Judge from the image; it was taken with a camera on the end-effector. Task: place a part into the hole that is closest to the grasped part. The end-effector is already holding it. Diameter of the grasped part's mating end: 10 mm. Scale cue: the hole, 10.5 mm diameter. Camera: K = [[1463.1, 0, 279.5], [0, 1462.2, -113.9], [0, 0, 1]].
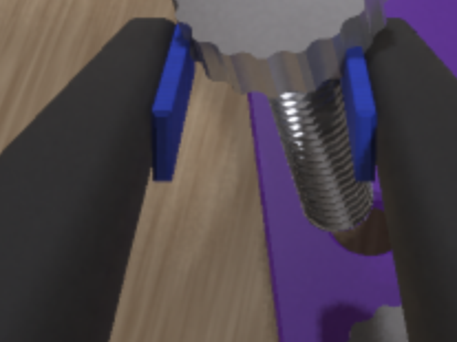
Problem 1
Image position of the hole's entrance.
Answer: (367, 222)

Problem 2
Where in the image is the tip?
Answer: (338, 201)

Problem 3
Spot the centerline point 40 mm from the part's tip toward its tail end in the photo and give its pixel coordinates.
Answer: (284, 11)

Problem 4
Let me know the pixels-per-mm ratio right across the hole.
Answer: 7.1

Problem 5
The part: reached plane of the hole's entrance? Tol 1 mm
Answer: no

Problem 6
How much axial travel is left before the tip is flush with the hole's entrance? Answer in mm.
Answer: 10 mm

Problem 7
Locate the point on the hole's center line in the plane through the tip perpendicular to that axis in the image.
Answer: (373, 176)

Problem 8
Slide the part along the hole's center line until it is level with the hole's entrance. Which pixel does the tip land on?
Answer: (333, 248)

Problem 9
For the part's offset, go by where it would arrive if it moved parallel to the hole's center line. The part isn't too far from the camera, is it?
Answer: No, it isn't.

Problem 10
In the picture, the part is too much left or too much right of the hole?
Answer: Too much left

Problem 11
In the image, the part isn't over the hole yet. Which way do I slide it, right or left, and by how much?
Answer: Right, 4 mm

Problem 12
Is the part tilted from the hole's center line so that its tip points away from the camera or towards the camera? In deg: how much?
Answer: away, 10°

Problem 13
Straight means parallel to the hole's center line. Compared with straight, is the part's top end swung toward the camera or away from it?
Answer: The top end is swung toward the camera.

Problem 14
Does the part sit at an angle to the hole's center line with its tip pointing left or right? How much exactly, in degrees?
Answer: right, 12°

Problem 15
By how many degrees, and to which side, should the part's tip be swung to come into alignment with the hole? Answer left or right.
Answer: 12 degrees, left
